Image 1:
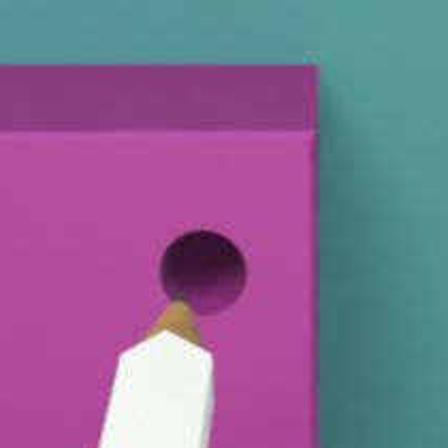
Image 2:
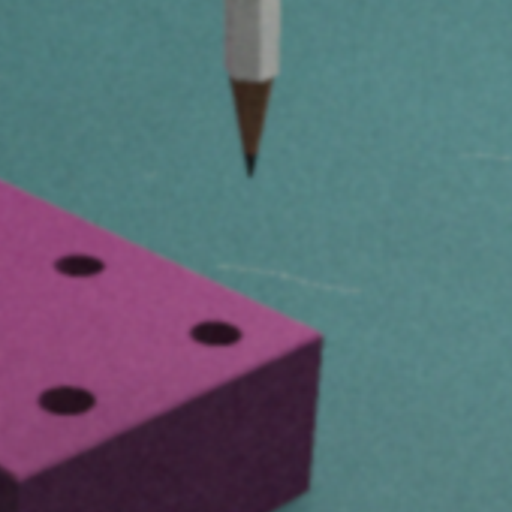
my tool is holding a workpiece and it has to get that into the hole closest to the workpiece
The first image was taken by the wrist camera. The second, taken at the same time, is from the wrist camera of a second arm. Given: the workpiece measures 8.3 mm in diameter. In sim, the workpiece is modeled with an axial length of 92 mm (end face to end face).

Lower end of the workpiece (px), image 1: (182, 296)
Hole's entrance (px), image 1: (203, 273)
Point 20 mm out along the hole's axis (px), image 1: (190, 339)
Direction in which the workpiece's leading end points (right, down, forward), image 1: [0.02, -0.55, 0.83]
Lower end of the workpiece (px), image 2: (250, 176)
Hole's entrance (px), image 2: (216, 333)
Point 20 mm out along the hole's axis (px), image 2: (222, 220)
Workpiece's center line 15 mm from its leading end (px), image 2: (251, 87)
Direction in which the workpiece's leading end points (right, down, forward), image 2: [-0.06, 0.85, 0.53]
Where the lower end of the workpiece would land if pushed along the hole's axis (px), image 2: (240, 322)
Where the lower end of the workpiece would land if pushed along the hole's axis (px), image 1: (200, 214)

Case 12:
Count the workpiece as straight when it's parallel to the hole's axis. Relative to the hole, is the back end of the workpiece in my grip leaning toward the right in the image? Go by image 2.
No

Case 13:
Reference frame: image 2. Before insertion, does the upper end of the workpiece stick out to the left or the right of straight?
left

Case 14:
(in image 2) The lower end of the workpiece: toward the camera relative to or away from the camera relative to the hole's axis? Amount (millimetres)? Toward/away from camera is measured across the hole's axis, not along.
4.5 mm away

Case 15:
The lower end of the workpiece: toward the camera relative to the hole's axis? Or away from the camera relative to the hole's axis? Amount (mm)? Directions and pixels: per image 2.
4.5 mm away

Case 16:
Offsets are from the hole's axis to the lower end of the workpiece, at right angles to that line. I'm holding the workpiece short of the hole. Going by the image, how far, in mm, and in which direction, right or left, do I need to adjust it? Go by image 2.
3.8 mm, left

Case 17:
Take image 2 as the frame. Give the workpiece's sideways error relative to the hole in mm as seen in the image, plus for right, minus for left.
+3.8 mm

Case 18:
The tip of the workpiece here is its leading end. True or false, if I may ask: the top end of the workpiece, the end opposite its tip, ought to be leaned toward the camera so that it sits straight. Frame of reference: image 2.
False
